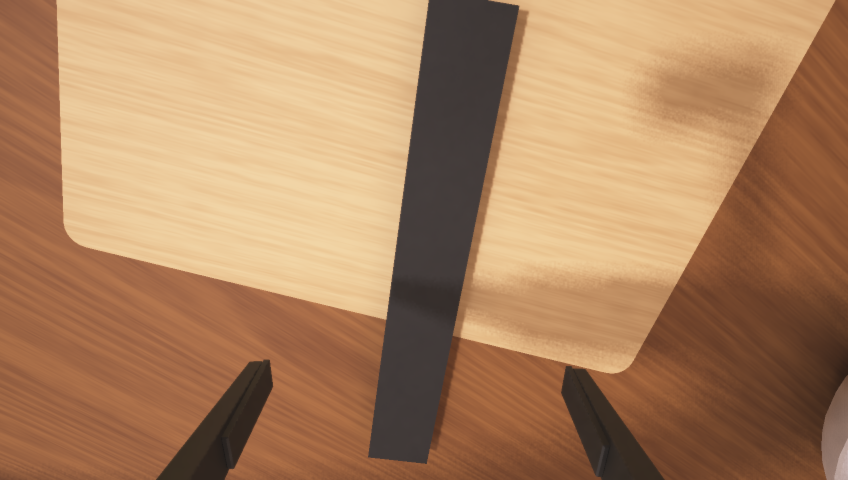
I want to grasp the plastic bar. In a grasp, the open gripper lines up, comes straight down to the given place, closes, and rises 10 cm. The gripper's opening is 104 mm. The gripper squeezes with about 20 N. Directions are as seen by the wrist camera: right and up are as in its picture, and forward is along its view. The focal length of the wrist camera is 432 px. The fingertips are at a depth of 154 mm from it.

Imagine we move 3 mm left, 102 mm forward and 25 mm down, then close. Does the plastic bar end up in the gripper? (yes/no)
yes

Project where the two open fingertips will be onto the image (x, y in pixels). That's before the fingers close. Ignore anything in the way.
(327, 362) and (502, 366)

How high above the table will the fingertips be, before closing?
10 mm
